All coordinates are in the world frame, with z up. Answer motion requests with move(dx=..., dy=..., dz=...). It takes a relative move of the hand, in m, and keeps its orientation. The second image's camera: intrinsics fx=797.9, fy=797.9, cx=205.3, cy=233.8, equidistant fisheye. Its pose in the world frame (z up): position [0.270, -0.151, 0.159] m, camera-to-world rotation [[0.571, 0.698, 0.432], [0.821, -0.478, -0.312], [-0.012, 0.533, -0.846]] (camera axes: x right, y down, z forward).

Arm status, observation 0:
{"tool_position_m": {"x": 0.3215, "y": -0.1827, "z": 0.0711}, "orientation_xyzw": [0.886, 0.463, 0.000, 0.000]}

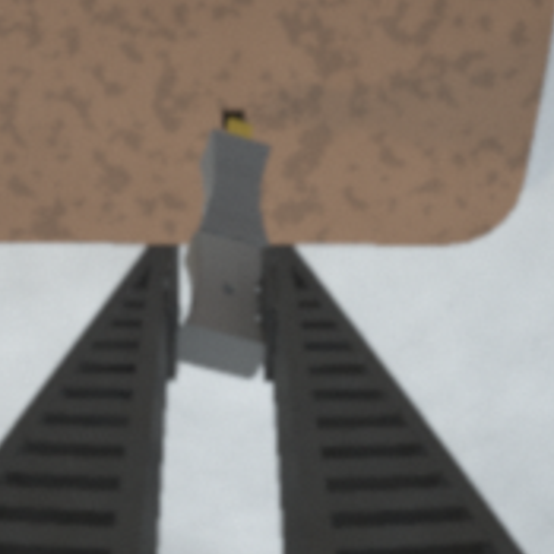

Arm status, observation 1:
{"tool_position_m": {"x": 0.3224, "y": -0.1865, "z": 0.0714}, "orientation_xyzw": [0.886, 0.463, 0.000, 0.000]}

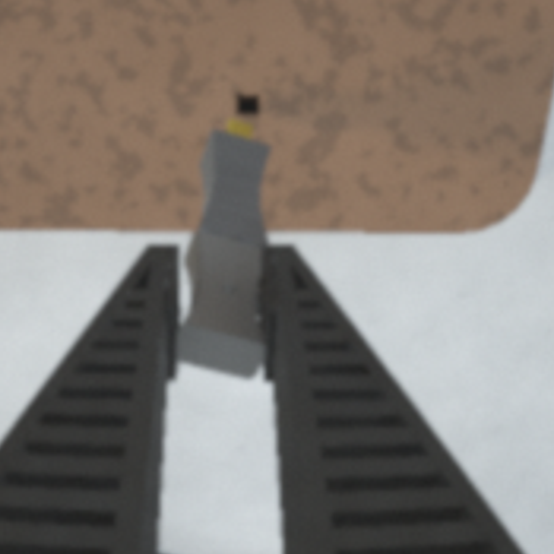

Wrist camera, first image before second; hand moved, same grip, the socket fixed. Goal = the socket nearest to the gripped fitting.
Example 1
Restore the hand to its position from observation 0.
move(dx=-0.0009, dy=0.0038, dz=-0.0003)
